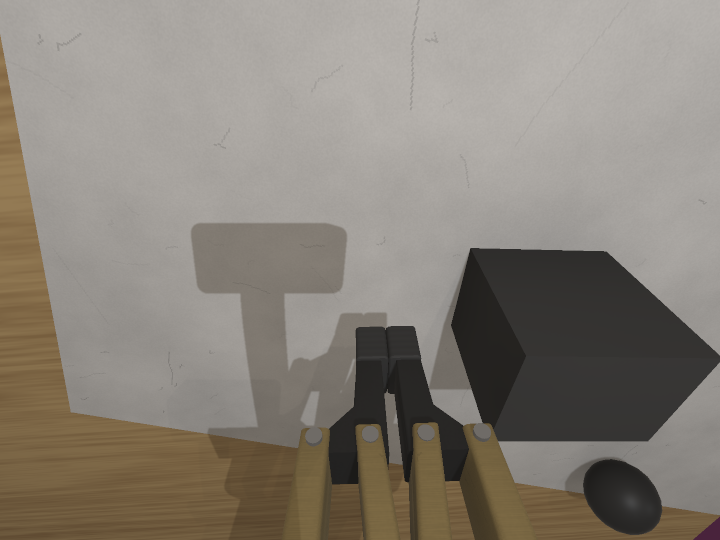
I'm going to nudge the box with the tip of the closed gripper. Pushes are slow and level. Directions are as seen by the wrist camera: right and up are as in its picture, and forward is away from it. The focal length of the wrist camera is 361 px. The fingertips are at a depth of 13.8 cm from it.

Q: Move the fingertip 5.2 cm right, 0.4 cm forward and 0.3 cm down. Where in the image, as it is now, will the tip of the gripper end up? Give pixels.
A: (516, 351)

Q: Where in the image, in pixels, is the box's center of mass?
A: (552, 337)

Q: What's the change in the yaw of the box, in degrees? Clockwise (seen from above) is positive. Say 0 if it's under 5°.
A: 0
